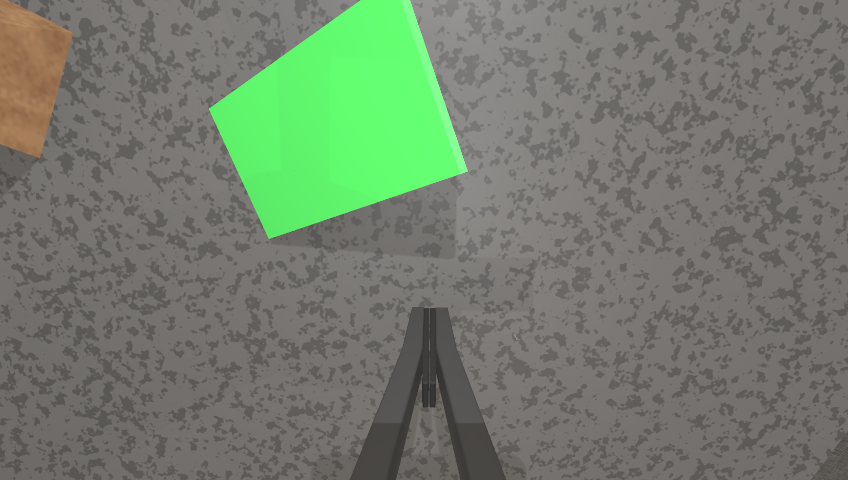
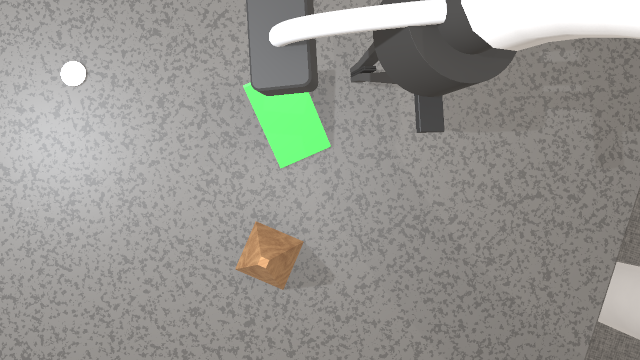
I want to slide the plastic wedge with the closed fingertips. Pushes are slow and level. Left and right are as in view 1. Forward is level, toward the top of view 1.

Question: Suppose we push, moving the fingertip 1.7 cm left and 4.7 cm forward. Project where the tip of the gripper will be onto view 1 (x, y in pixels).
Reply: (376, 181)

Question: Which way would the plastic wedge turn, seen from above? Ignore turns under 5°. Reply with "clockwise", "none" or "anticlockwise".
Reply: none
